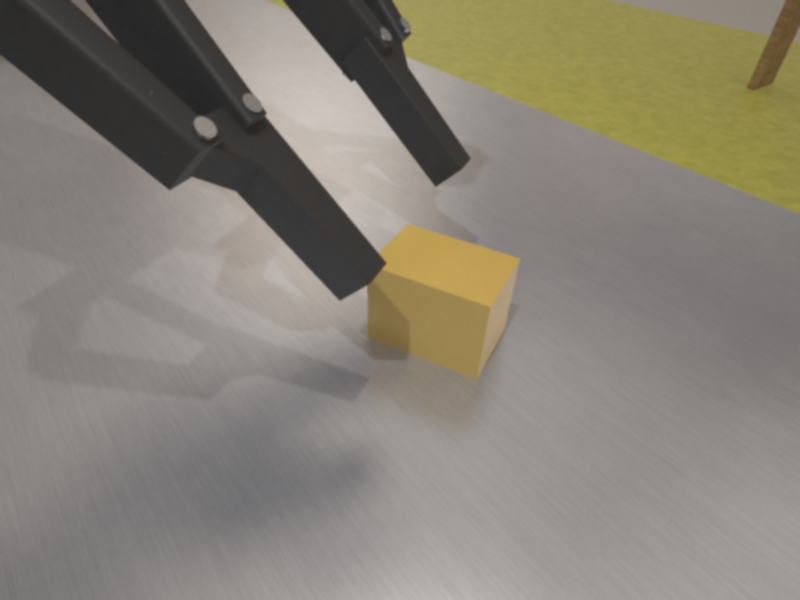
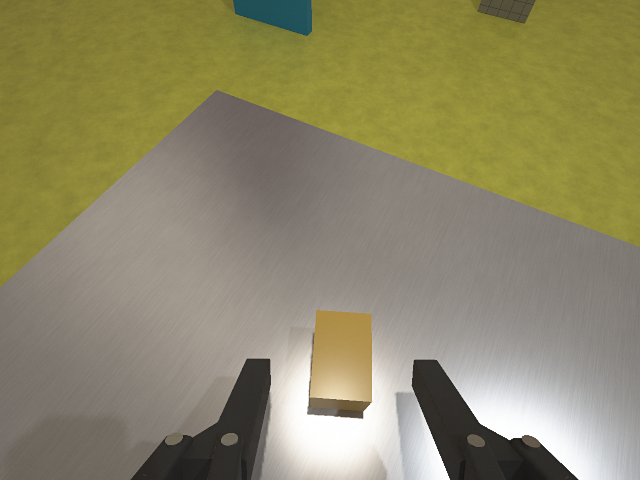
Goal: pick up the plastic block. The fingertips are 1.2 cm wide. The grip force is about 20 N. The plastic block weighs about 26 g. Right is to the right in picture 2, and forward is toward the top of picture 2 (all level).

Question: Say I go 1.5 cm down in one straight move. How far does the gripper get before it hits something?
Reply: All the way
